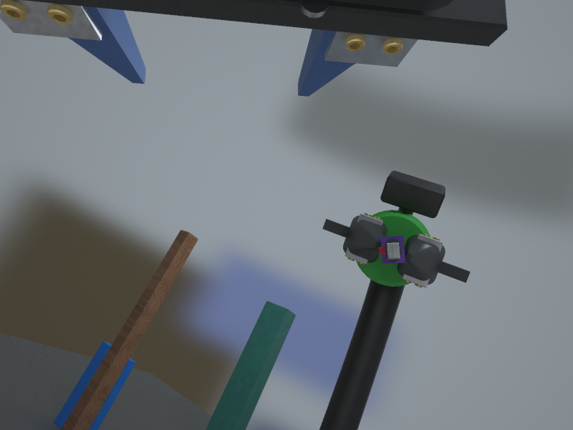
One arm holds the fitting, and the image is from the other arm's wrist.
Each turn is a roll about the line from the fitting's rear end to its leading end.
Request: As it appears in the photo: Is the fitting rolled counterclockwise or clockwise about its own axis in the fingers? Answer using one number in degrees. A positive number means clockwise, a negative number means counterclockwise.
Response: -24

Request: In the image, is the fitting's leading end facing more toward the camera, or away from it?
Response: toward

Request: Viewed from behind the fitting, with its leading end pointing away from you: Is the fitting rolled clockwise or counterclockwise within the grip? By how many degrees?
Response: 24° clockwise

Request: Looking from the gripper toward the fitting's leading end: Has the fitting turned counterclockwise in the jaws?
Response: no
